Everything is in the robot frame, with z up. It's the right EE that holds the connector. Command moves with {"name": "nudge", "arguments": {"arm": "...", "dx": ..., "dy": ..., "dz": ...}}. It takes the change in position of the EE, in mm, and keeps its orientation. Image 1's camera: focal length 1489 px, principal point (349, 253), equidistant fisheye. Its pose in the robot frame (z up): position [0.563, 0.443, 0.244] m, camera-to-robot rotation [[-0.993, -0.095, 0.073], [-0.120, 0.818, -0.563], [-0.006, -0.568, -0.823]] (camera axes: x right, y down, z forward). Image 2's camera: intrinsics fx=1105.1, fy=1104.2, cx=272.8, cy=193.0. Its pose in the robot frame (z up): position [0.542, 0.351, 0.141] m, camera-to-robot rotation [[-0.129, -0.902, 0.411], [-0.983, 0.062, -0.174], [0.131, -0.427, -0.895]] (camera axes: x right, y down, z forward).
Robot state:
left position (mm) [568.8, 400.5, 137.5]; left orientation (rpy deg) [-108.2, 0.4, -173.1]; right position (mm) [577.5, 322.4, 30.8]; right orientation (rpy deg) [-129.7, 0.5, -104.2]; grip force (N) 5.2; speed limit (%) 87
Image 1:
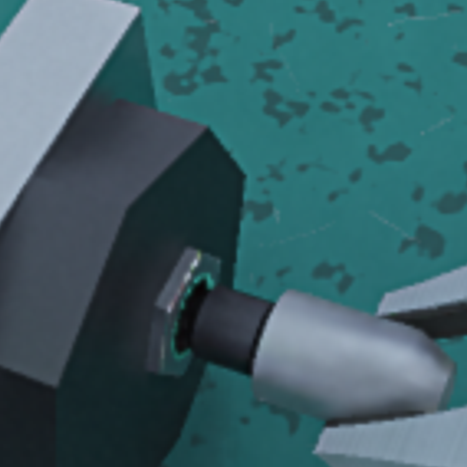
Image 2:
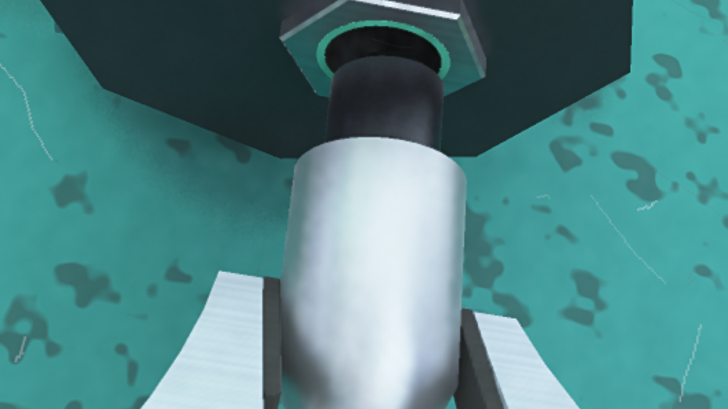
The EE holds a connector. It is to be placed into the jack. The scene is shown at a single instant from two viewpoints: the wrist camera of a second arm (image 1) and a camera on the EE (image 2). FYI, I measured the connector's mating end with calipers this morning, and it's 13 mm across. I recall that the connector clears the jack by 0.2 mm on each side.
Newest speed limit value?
87%

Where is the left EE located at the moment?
[568.8, 400.5, 137.5]

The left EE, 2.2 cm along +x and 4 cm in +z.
{"name": "nudge", "arguments": {"arm": "left", "dx": 22.0, "dy": 0.0, "dz": 40.0}}
